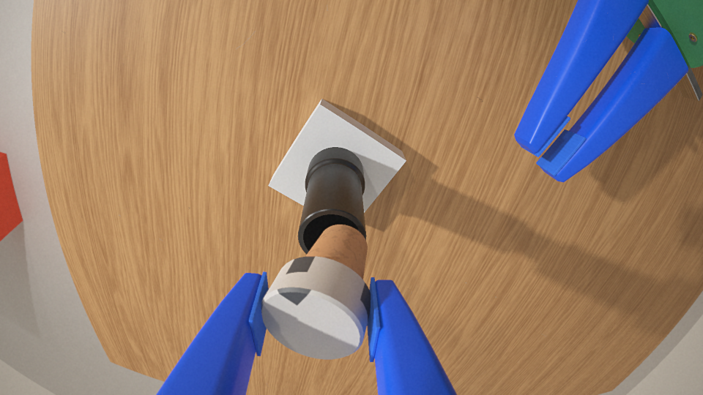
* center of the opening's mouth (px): [332, 238]
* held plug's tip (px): [343, 245]
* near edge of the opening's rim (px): [332, 214]
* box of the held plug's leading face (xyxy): [320, 224, 367, 264]
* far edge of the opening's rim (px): [331, 261]
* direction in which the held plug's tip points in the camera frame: [0.21, -0.44, 0.87]
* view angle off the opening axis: 36°
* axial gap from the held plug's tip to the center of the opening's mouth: 3 mm
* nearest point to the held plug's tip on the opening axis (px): [331, 243]
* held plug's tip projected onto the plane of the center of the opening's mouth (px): [343, 240]

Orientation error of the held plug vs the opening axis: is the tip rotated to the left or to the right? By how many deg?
13° right

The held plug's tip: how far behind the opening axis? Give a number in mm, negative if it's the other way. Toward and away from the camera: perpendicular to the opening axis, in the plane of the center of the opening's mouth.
1
